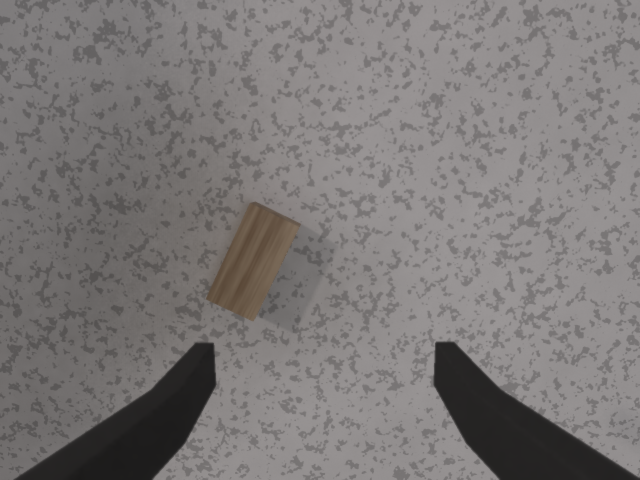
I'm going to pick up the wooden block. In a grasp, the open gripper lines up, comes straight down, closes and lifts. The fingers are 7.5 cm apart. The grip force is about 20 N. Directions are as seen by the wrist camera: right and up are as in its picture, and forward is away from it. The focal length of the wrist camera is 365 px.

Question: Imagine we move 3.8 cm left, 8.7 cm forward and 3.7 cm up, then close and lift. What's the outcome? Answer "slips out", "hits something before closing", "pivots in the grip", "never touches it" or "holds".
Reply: holds
